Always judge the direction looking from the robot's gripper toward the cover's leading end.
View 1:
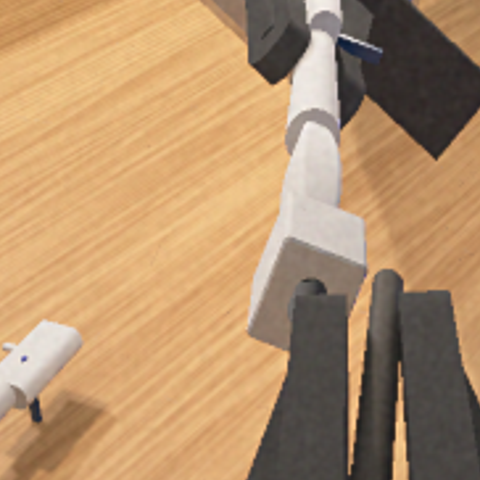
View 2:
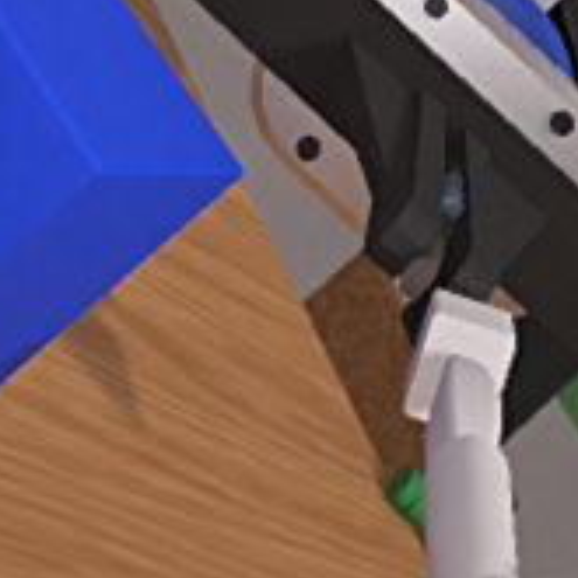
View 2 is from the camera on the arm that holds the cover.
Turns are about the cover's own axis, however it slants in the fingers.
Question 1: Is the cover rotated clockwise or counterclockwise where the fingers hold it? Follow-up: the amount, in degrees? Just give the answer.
21.5 degrees clockwise
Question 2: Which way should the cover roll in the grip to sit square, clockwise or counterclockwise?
Counterclockwise
